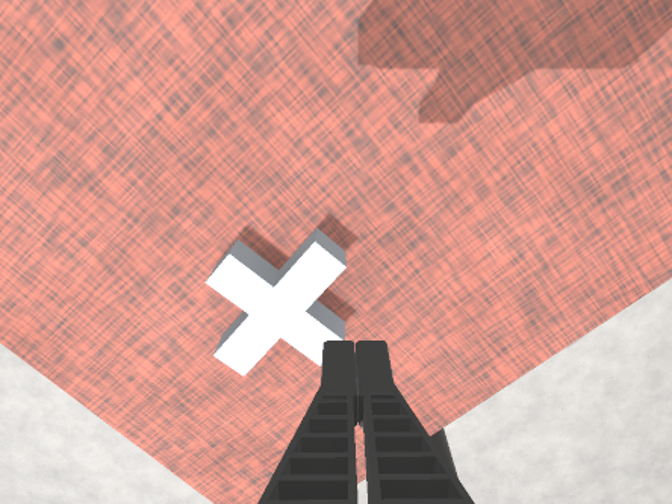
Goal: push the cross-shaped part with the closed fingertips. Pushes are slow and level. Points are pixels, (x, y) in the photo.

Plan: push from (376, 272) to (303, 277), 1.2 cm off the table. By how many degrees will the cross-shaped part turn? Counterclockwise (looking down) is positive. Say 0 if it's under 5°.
24
